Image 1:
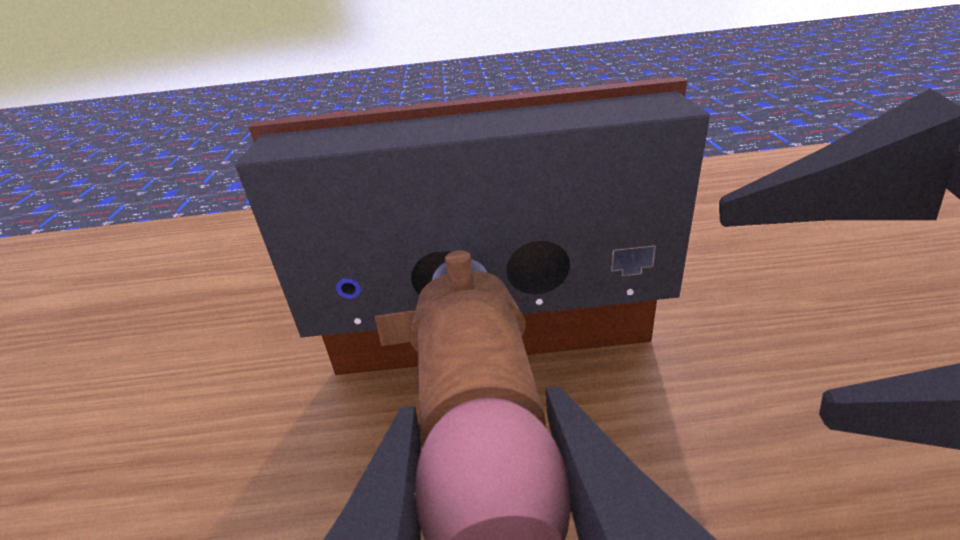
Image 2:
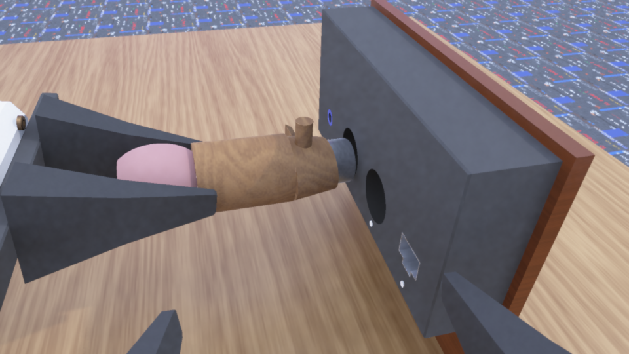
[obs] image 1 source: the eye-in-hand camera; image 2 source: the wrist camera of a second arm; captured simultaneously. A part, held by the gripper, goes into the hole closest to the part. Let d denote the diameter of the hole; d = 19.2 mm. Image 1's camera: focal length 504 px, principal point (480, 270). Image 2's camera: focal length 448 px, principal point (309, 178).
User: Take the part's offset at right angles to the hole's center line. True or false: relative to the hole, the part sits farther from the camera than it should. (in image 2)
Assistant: False
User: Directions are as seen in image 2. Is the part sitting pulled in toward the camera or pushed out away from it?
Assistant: Pulled in toward the camera, 4 mm.
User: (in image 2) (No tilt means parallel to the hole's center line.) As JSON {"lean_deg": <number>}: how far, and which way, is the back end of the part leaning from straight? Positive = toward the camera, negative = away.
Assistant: {"lean_deg": 4}
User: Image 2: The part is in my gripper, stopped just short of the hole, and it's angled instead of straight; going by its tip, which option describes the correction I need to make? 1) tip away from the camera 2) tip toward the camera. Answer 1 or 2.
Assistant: 2
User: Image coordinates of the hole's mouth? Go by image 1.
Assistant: (443, 278)
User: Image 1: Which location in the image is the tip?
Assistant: (460, 281)
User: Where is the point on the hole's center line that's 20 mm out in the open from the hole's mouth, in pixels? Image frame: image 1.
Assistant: (443, 321)
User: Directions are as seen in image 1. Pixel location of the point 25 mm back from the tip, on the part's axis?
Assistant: (468, 334)
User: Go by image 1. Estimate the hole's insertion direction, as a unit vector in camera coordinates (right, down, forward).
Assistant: [-0.06, -0.56, 0.83]
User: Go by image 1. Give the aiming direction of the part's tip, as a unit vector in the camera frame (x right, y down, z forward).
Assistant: [-0.11, -0.51, 0.85]
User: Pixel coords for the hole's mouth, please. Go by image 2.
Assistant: (349, 152)
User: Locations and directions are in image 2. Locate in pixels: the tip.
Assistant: (347, 159)
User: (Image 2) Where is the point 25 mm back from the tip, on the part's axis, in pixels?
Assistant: (284, 167)
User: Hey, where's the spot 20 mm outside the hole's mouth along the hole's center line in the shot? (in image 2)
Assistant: (300, 158)
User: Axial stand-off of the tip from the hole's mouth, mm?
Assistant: 2 mm
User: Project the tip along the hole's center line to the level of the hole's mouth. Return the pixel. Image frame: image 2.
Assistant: (353, 159)
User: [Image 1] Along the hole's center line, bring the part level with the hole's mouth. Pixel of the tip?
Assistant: (460, 276)
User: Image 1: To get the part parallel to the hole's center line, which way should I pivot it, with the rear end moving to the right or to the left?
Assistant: left
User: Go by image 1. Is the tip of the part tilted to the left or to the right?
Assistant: The tip is tilted to the left.
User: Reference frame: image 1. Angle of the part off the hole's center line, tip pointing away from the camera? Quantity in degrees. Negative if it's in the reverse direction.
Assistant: +3
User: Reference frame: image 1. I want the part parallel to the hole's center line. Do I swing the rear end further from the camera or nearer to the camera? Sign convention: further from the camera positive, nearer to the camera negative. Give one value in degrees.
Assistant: +3
